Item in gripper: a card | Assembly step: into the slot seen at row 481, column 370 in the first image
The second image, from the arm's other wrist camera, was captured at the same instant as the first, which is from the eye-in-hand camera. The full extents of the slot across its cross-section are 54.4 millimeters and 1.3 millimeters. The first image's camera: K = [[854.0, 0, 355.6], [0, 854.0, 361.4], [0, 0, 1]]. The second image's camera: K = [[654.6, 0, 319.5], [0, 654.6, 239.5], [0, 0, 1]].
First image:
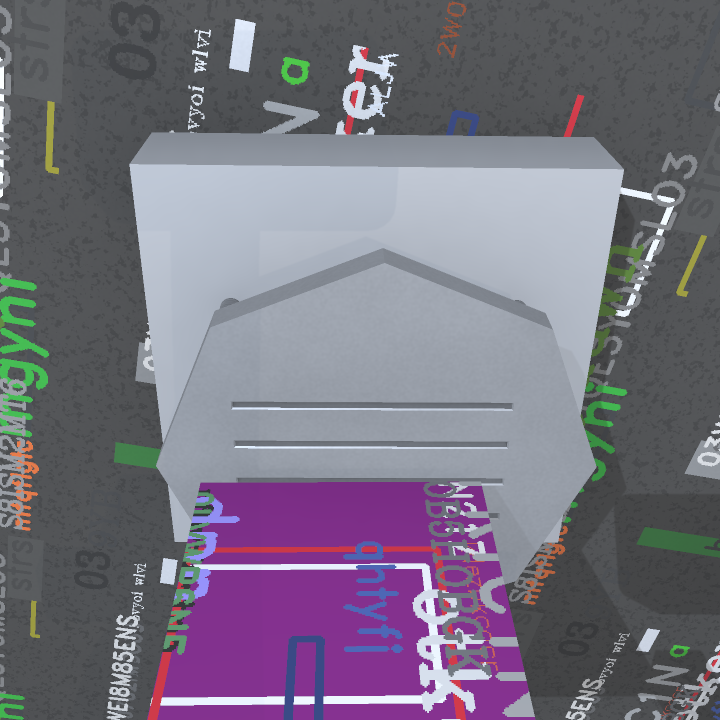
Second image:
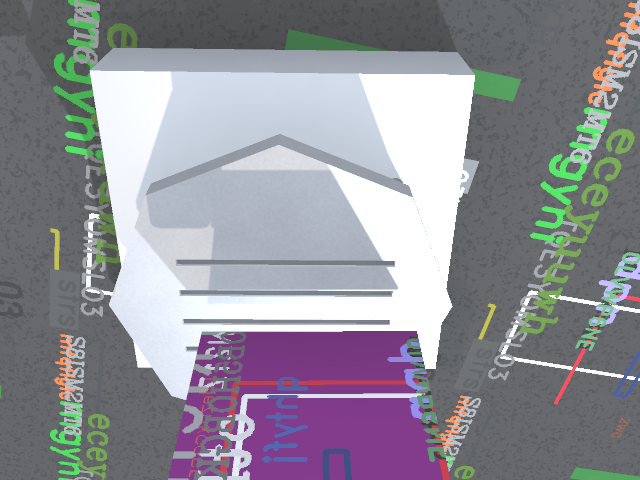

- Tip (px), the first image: (341, 483)
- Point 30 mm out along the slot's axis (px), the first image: (375, 588)
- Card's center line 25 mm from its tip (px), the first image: (341, 576)
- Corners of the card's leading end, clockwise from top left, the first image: (207, 482), (473, 481), (473, 484), (208, 485)
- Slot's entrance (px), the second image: (286, 293)
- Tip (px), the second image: (309, 332)
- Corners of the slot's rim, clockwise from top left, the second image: (184, 291), (387, 292), (387, 296), (184, 295)
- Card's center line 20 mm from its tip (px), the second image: (309, 387)
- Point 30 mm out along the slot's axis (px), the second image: (282, 372)
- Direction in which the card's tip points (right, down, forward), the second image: [-0.01, -0.50, 0.86]
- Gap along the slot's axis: 8.3 mm
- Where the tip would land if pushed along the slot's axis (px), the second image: (309, 312)
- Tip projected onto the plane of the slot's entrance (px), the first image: (341, 457)
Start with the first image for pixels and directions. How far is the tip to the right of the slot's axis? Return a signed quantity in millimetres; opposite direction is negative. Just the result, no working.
-5.9
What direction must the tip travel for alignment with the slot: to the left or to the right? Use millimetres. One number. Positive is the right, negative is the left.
5.9
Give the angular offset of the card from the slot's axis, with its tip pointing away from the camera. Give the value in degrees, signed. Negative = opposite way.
0
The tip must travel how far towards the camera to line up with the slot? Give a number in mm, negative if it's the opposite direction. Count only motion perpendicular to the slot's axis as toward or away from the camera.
-6.2
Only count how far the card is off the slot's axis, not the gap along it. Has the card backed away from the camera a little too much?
No
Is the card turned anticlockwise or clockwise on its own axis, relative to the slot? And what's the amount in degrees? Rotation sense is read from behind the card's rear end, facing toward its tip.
0°
